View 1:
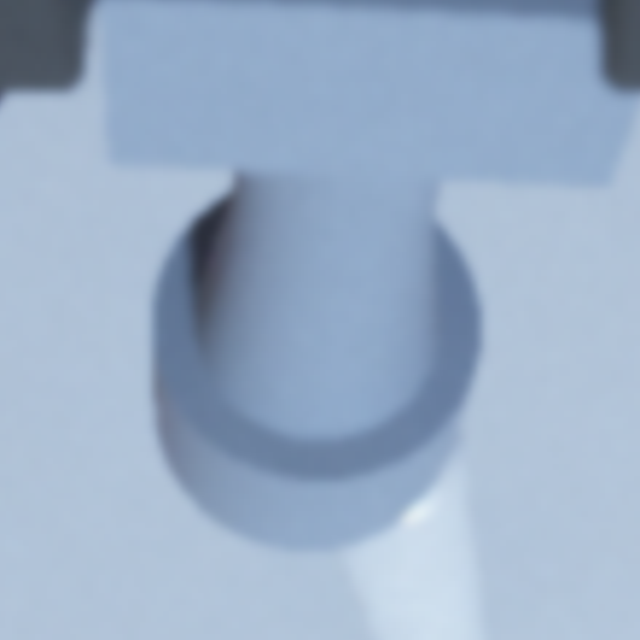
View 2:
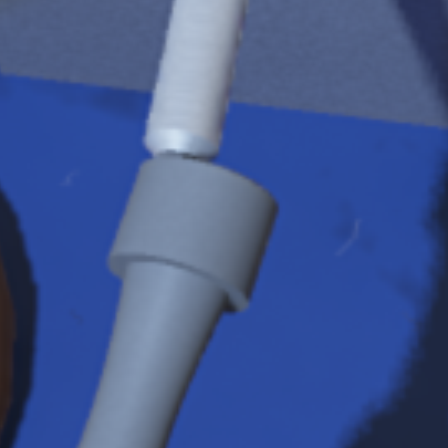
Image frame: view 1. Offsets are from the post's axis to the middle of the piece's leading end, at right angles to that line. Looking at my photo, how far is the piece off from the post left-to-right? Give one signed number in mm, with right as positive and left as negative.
-3.2 mm

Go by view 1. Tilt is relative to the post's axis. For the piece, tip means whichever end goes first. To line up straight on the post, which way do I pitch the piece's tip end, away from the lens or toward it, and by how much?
Away from the lens, 2°

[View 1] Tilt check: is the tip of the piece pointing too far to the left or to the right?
left

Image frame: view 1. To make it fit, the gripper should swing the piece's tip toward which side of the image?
Right

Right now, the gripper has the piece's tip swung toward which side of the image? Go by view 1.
Left

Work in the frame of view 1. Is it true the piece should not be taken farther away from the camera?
Yes

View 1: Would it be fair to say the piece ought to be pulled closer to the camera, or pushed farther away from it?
pulled

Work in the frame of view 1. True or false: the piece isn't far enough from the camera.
False
